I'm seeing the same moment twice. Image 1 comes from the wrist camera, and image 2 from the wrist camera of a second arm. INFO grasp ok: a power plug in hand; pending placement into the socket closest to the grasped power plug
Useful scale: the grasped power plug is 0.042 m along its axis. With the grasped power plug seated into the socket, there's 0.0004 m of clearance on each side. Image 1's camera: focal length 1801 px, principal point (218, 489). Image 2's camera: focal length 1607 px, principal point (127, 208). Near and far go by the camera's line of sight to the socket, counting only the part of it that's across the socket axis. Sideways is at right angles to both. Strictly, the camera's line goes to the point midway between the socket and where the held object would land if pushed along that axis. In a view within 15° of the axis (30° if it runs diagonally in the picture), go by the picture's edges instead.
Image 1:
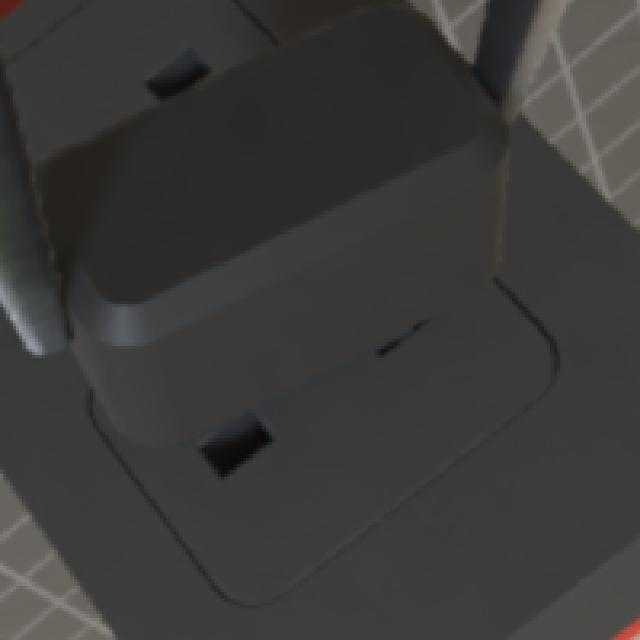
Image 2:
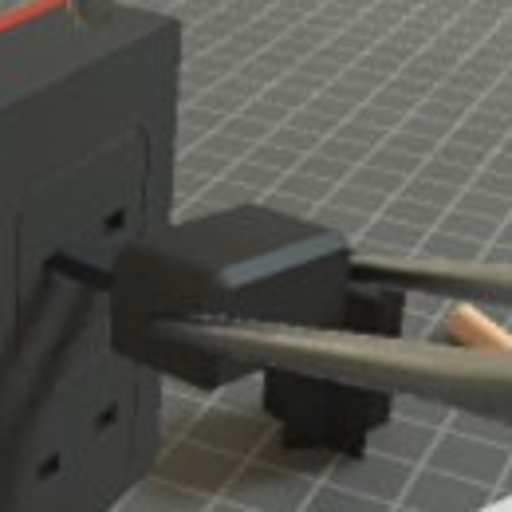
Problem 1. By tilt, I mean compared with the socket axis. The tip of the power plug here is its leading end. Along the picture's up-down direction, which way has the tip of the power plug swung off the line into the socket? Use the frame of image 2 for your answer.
Upward
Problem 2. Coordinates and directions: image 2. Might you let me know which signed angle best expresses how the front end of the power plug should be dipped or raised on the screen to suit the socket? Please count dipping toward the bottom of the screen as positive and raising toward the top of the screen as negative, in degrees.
+3°
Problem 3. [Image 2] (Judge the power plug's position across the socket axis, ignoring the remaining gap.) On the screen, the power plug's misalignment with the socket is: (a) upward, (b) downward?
(a) upward
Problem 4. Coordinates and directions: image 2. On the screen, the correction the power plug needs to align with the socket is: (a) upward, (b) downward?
(b) downward
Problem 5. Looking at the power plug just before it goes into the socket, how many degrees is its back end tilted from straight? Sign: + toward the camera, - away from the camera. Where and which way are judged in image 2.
+11°
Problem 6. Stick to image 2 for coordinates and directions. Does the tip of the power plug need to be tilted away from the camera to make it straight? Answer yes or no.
no
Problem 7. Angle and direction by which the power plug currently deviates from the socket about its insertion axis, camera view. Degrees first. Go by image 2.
7° clockwise
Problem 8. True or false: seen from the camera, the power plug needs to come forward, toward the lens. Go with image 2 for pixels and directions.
True
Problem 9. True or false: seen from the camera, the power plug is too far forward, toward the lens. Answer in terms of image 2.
False
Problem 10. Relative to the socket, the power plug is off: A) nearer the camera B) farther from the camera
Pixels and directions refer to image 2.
B
